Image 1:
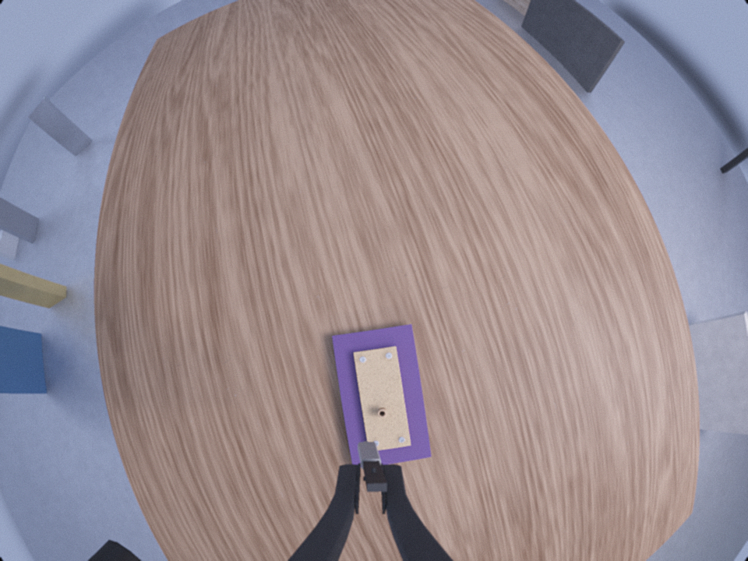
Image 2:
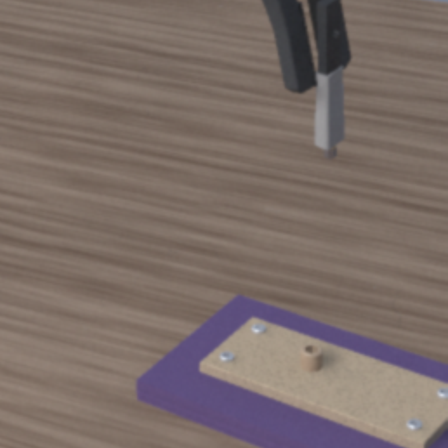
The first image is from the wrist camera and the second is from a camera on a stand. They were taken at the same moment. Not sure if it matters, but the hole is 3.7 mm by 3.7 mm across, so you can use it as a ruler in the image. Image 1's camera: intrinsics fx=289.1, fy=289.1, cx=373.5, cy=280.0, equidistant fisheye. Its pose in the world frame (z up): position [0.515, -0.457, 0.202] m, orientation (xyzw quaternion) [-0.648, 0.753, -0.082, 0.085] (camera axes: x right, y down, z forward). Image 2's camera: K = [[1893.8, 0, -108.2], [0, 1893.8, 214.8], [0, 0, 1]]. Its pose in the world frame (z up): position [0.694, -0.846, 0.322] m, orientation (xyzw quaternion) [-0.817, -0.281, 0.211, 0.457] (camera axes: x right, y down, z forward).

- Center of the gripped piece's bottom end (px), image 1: [366, 444]
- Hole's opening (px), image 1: [382, 413]
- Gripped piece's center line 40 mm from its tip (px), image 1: [374, 477]
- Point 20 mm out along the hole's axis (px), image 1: [382, 421]
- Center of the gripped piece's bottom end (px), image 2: [330, 155]
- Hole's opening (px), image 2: [311, 349]
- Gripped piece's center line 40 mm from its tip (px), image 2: [329, 27]
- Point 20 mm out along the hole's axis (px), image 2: [313, 288]
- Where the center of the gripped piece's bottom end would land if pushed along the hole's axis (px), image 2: [325, 336]
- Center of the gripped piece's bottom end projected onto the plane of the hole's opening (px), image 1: [370, 415]
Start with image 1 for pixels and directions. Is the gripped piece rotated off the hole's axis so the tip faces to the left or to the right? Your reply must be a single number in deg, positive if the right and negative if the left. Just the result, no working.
-6
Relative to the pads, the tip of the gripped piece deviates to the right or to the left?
Left
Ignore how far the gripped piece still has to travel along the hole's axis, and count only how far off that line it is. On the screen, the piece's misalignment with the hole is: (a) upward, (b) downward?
(b) downward
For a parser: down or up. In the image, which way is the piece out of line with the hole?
down
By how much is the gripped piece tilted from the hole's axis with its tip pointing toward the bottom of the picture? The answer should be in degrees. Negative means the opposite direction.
3
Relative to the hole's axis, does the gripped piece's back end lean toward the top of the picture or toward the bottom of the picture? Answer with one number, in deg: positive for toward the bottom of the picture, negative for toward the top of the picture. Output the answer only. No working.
-3
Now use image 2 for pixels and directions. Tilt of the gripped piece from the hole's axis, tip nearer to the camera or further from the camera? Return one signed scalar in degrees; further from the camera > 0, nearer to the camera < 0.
7
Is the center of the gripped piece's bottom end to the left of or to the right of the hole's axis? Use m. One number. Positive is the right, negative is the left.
0.0035
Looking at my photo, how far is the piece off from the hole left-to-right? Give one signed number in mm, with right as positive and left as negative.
+3.5 mm
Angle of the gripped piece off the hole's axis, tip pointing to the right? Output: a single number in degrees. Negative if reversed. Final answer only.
2
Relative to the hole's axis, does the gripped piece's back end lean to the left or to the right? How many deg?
Left, 2 degrees
